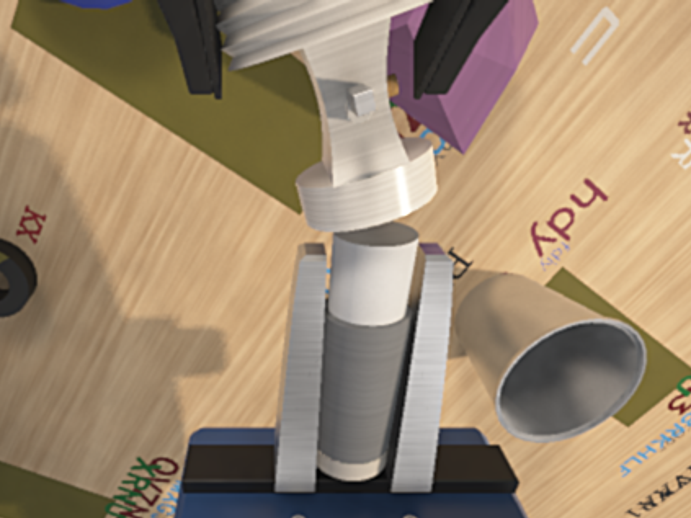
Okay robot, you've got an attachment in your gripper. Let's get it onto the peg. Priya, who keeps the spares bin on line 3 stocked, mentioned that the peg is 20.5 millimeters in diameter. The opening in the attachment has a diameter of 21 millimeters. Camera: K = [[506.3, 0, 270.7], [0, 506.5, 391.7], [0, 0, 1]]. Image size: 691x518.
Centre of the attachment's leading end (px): (369, 204)
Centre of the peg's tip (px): (375, 232)
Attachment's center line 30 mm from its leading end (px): (342, 58)
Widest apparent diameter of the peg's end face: 86 px
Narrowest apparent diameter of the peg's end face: 28 px
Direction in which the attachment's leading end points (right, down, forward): [0.29, 0.78, 0.55]
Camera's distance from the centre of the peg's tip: 13.1 cm
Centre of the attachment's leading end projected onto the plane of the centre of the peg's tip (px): (366, 232)

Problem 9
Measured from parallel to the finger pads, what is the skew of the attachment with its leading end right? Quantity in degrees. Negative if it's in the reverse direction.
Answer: +17

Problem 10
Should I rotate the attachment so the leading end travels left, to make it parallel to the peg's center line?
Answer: Yes
